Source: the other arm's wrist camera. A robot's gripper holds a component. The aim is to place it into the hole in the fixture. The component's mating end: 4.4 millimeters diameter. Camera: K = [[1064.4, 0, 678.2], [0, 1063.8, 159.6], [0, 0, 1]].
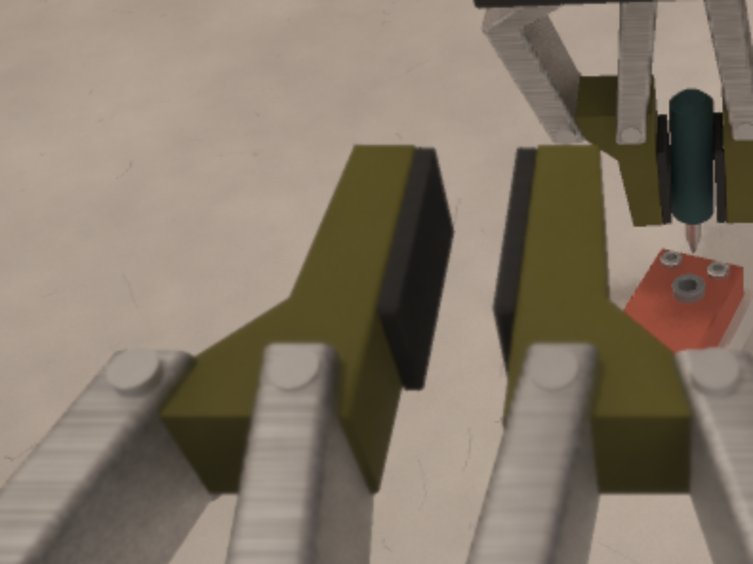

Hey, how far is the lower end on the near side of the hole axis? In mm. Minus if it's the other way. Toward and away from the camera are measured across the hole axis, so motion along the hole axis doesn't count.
-3.1
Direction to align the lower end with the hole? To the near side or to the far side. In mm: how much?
Near side, 3.1 mm
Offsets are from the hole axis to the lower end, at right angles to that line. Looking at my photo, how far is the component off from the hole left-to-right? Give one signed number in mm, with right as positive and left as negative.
+1.9 mm
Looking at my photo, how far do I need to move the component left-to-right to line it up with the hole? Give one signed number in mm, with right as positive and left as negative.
-1.9 mm
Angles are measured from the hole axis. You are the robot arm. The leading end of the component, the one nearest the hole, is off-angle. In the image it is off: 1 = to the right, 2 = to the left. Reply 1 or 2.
2
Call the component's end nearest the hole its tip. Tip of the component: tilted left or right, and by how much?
Left by 2°
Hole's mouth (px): (688, 283)
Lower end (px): (693, 253)
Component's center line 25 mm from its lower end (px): (692, 181)
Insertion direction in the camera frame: [0.05, 0.81, 0.59]
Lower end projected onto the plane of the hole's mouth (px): (694, 275)
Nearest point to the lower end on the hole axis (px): (687, 261)
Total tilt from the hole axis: 3°
